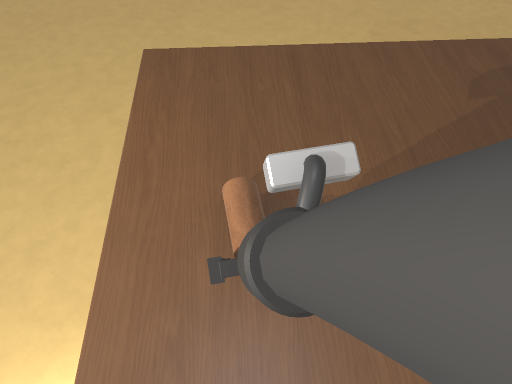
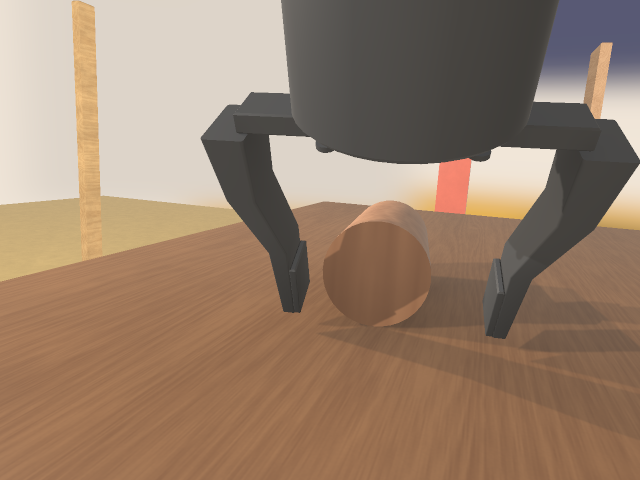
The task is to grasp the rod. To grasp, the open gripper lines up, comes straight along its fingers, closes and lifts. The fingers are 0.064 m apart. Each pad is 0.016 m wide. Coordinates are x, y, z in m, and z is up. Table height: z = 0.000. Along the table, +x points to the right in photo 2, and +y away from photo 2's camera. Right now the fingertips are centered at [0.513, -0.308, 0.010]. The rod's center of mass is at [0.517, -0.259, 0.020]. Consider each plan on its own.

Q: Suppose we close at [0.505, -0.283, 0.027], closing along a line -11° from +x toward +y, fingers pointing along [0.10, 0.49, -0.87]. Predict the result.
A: It's held firmly, and lifts cleanly.

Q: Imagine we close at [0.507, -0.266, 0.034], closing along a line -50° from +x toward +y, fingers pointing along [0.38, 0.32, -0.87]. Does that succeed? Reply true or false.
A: false

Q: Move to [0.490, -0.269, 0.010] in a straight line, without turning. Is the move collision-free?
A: No.

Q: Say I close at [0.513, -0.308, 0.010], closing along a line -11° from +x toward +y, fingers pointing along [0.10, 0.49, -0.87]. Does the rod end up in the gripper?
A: No.

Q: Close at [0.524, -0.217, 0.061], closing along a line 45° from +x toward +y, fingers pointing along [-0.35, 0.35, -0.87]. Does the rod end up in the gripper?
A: No.

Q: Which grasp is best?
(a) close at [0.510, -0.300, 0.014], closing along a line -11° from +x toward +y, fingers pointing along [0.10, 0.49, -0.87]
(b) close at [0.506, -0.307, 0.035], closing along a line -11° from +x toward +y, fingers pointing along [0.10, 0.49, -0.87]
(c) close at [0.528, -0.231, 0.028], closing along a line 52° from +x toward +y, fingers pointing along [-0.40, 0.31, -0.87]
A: (a)

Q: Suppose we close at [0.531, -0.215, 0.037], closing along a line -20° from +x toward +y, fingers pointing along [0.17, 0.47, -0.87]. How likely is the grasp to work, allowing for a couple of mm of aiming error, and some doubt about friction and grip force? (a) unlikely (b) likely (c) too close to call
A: c

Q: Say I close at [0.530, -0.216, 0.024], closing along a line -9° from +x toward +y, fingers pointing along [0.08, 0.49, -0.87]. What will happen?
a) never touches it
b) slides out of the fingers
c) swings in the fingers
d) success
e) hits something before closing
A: d

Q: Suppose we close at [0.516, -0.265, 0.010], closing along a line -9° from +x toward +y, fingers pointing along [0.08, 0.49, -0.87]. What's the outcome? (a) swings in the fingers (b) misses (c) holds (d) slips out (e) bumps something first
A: c

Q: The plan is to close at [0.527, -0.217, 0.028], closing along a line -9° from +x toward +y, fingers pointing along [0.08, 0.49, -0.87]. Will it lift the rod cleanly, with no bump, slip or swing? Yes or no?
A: Yes

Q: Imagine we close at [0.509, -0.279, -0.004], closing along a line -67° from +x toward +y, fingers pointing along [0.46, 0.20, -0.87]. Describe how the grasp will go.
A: A finger hits the table on the way in.
